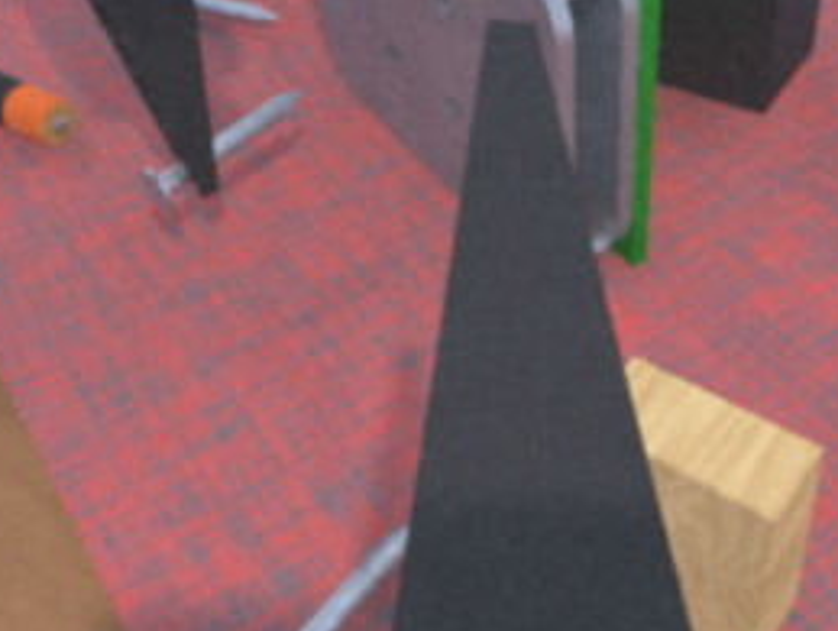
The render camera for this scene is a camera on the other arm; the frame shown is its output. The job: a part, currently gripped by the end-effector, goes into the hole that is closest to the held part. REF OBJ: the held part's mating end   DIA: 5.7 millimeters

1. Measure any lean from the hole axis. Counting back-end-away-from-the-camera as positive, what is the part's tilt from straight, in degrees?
-11 degrees

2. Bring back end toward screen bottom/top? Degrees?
Toward screen top, 11°

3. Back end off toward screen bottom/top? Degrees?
Toward screen bottom, 11°

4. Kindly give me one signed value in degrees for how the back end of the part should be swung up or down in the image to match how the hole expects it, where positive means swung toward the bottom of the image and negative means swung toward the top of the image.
-11°
